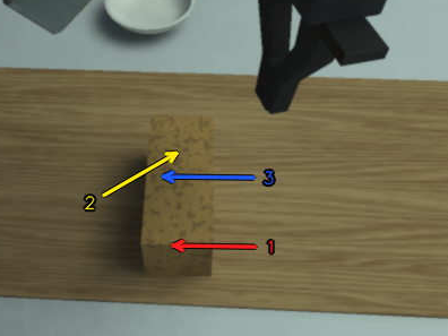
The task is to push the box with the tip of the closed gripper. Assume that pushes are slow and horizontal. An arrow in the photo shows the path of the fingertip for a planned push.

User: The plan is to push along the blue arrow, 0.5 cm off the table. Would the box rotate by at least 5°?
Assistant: Yes
